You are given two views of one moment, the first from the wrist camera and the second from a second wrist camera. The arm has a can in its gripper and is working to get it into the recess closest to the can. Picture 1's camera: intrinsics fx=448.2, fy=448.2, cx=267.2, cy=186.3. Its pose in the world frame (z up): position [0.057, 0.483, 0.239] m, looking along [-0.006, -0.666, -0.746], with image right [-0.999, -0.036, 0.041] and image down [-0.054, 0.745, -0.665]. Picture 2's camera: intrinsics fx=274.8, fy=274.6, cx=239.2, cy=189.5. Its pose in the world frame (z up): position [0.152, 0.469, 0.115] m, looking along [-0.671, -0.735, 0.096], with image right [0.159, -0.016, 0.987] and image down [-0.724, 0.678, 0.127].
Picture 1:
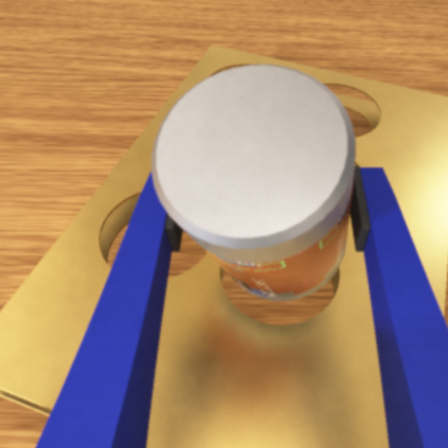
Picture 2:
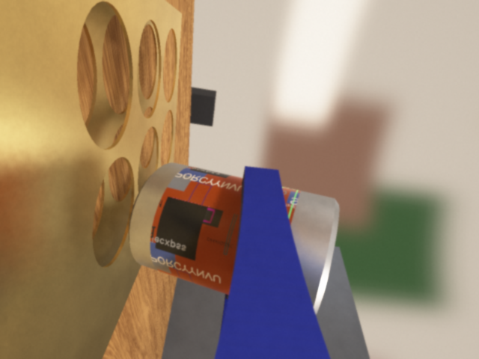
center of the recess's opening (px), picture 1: [279, 267]
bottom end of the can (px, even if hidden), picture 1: [282, 237]
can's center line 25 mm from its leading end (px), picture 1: [275, 217]
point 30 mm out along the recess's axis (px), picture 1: [284, 226]
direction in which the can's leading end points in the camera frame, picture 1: [0.13, 0.39, 0.91]
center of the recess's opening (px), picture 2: [117, 211]
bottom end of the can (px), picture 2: [160, 213]
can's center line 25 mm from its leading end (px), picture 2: [207, 226]
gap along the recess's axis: 20.0 mm
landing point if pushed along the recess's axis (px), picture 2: [118, 208]
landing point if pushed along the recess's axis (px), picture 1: [279, 264]
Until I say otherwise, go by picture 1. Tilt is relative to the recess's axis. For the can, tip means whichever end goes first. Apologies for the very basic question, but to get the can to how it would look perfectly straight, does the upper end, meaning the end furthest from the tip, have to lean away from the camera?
Yes
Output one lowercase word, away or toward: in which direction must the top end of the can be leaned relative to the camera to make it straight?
away
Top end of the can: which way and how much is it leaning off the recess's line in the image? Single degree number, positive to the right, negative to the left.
-8°
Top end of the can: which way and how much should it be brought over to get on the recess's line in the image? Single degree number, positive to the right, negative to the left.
8°
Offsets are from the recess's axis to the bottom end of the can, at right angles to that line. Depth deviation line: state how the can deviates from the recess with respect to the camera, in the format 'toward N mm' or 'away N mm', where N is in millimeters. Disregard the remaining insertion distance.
away 1.8 mm
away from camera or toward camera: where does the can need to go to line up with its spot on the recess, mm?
toward camera, 1.8 mm
